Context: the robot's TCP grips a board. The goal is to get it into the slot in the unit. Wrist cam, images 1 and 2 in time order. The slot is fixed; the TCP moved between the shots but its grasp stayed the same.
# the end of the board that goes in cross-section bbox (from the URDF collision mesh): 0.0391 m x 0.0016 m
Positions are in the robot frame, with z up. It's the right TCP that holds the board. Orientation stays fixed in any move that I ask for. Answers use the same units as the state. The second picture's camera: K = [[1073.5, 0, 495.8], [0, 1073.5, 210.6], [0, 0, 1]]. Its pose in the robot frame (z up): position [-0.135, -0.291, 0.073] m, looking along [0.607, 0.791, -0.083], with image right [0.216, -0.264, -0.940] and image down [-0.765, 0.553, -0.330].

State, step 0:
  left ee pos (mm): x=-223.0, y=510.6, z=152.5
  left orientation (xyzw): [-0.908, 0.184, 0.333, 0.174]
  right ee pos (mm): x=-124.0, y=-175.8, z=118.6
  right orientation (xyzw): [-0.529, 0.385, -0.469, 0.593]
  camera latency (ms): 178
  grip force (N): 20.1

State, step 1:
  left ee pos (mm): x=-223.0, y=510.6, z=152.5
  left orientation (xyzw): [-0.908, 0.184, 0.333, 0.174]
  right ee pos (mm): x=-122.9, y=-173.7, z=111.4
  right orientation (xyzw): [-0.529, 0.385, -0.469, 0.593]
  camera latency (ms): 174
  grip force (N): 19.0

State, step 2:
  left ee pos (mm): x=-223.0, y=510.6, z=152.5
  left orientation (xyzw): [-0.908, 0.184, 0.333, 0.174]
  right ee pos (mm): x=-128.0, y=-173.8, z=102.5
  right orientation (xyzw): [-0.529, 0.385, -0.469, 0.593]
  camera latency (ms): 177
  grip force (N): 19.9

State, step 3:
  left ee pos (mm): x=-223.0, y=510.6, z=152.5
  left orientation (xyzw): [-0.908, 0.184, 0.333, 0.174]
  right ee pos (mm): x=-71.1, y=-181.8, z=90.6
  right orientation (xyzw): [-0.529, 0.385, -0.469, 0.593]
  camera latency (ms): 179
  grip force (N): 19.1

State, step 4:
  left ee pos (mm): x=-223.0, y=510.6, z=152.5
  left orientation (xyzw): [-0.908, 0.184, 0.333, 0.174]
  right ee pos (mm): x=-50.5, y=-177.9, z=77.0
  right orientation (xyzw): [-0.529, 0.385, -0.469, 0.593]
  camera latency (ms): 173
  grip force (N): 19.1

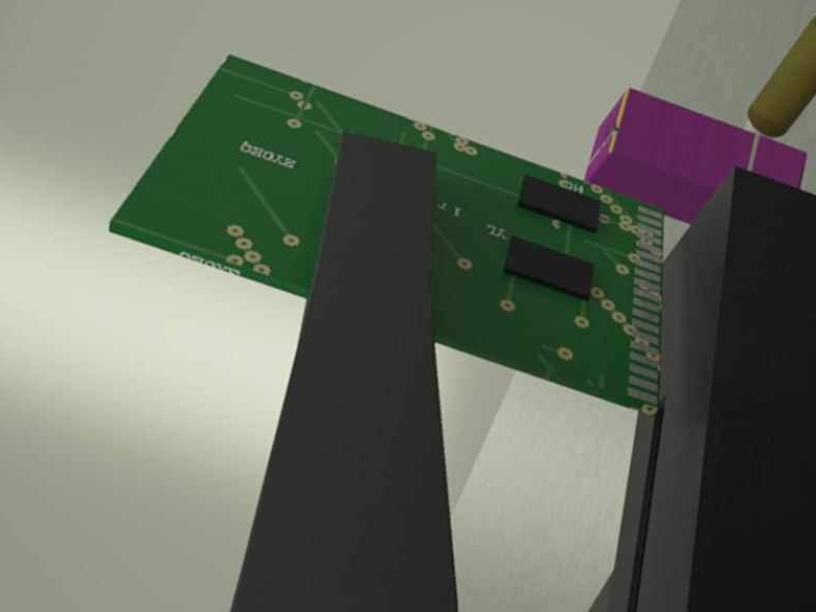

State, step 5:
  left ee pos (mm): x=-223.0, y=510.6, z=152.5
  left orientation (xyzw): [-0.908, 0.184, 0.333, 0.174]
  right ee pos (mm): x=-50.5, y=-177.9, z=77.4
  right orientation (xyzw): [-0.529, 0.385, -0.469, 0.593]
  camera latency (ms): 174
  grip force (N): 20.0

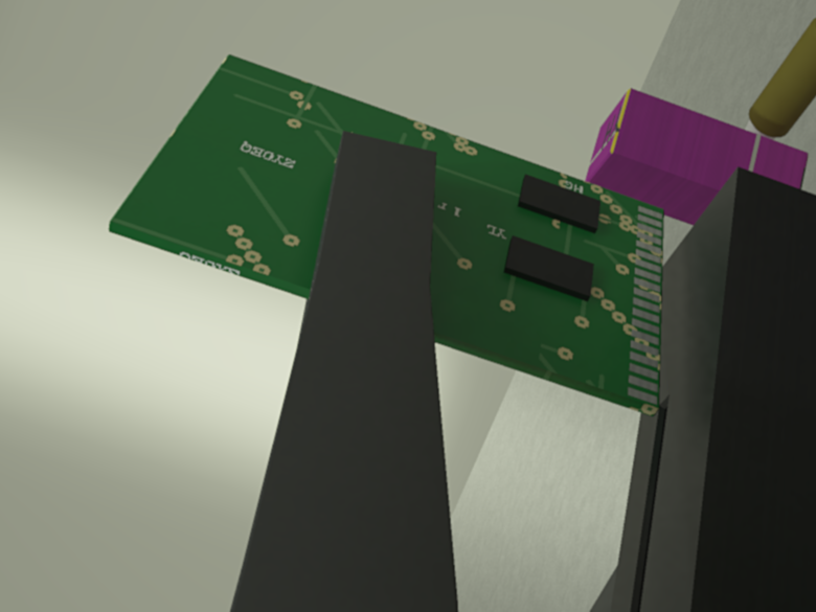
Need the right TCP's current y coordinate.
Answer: -177.9
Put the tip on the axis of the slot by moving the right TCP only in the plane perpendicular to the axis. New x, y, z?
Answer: x=-84.9, y=-178.4, z=77.4
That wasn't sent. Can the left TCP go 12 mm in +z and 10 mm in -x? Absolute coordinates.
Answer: x=-233.0, y=510.6, z=164.5
